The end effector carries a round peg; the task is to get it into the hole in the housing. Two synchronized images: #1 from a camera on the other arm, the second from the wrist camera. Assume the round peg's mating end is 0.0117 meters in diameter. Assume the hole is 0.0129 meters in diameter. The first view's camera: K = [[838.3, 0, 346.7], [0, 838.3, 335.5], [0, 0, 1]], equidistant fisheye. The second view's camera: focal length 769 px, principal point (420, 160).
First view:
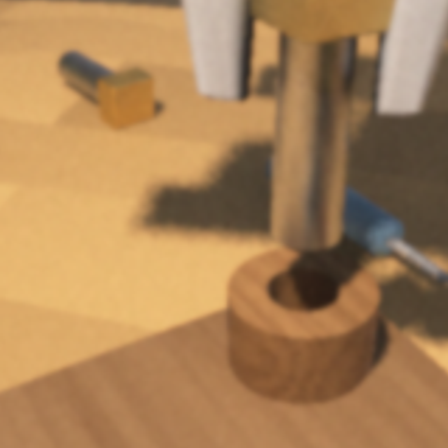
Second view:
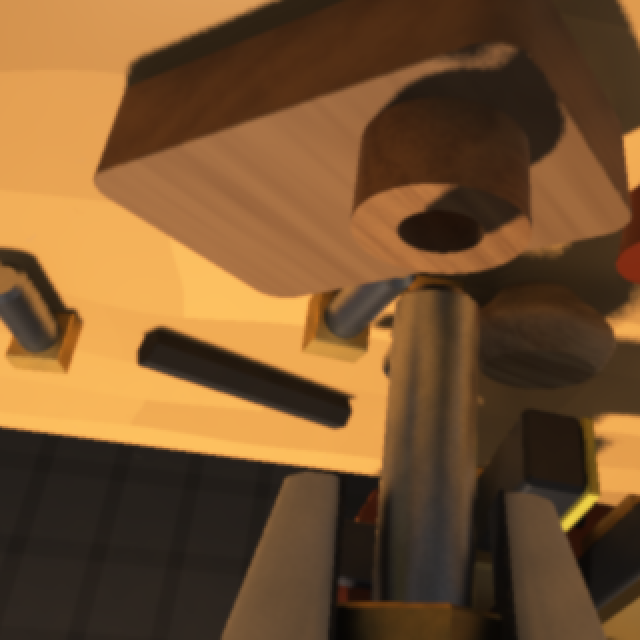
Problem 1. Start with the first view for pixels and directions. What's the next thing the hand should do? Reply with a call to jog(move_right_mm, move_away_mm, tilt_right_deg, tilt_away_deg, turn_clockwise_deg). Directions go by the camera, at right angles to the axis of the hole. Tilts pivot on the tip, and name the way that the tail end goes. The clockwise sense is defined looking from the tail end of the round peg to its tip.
jog(0.0, -0.1, 0, 0, 0)
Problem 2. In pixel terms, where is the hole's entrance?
(303, 289)
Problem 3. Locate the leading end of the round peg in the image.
(306, 240)
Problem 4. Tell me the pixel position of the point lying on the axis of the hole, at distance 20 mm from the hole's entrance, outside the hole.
(309, 189)
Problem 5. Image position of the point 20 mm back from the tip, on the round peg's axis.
(312, 132)
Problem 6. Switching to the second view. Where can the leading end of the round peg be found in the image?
(437, 295)
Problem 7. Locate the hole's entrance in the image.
(440, 232)
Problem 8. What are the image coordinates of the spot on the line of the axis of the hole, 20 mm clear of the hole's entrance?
(434, 364)
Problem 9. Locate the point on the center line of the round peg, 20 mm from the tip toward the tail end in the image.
(430, 443)
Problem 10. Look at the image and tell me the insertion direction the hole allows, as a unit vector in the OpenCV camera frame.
[0.06, -0.82, 0.57]
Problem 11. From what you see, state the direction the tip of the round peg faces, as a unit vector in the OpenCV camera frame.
[0.06, -0.82, 0.56]
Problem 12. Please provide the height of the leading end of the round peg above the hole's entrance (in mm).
10.1
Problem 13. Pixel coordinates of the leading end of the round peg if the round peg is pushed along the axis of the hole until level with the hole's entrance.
(440, 232)
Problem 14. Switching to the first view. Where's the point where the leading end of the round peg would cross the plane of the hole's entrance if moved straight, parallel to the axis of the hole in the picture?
(303, 289)
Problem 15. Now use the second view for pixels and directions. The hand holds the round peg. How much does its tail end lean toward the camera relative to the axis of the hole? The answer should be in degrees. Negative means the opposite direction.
0
